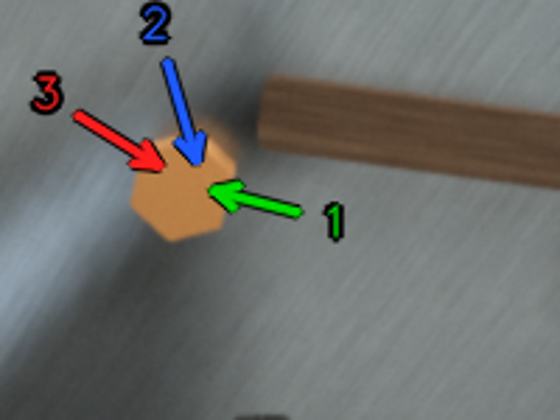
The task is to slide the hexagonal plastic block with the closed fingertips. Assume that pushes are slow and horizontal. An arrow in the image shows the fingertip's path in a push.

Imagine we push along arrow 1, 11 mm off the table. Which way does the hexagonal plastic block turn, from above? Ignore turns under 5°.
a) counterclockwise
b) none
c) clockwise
b
